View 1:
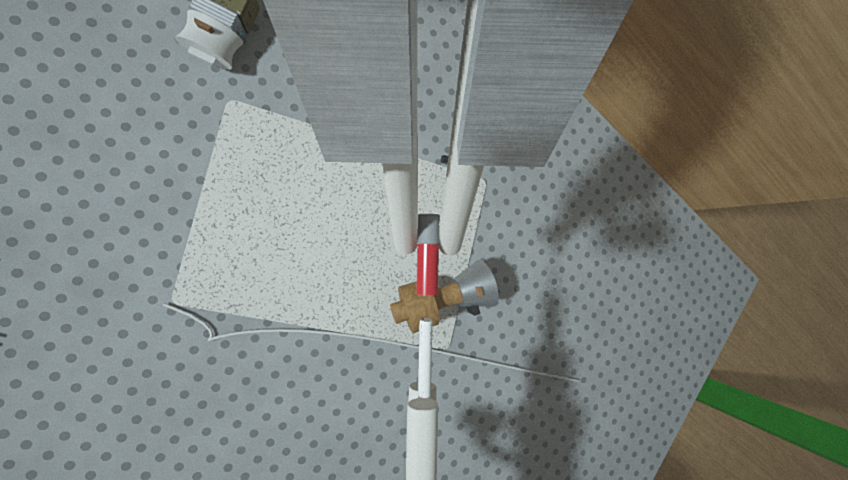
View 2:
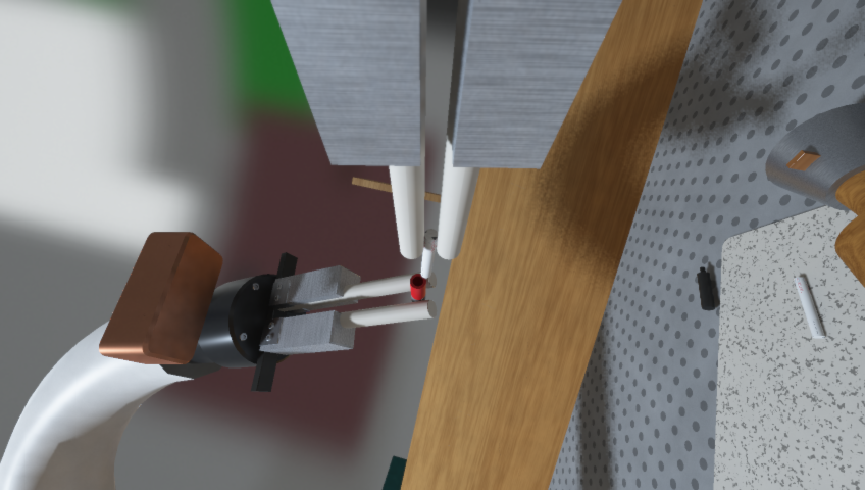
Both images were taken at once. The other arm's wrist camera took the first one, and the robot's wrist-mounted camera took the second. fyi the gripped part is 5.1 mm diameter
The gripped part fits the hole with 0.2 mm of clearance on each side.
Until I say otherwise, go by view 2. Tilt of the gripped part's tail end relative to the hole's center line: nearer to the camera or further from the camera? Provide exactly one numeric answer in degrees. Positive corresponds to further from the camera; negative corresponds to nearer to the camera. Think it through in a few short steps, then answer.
If it were straight, the gripped part would be seen about 22° from end-on
It's seen about 22° from end-on
Its tail end leans 22 - 22 = 0°
=> 0
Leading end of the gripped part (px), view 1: (426, 319)
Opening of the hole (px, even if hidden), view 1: (427, 293)
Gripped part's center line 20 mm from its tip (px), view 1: (425, 369)
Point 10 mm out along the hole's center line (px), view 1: (426, 319)
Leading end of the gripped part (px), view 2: (426, 273)
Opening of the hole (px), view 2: (418, 281)
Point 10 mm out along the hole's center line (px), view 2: (417, 273)
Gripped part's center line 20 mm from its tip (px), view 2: (428, 255)
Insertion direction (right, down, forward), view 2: [-0.03, 0.45, 0.89]
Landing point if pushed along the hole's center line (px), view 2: (425, 281)
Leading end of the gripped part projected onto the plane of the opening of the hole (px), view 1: (426, 291)

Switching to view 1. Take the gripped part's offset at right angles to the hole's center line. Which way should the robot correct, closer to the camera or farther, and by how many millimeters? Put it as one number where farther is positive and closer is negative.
-4.1 mm

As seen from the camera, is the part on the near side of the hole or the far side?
far
